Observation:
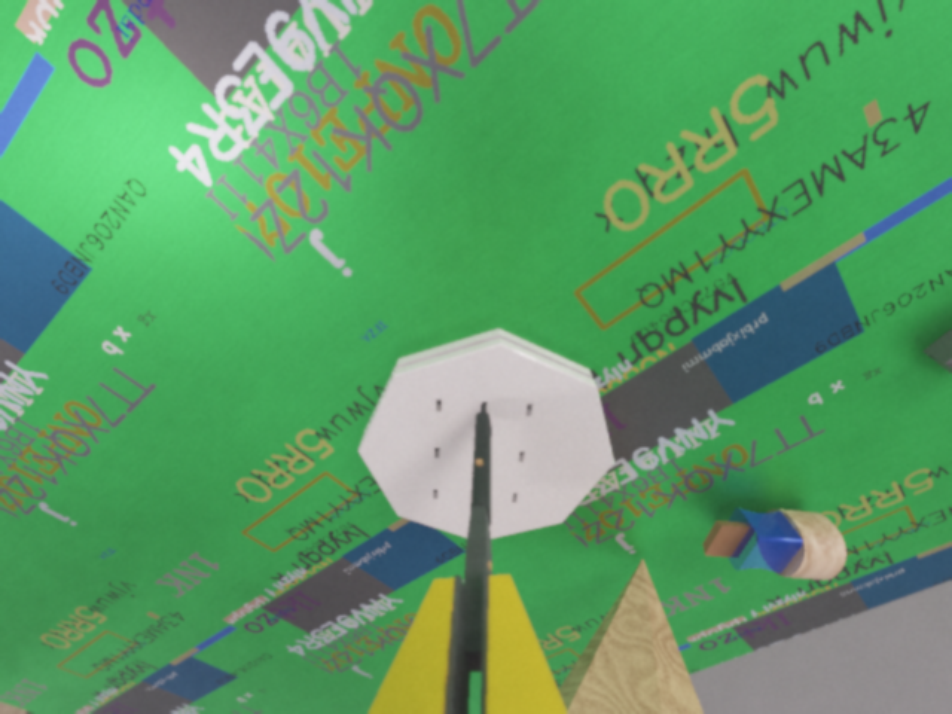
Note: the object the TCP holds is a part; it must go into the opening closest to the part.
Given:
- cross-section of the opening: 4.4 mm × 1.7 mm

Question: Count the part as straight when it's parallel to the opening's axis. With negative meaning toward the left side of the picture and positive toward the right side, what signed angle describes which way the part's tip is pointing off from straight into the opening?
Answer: +3°
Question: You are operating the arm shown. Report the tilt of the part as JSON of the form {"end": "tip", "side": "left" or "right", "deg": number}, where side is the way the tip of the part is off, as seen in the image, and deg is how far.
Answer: {"end": "tip", "side": "right", "deg": 3}
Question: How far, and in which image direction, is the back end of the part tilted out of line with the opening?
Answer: 3° to the left
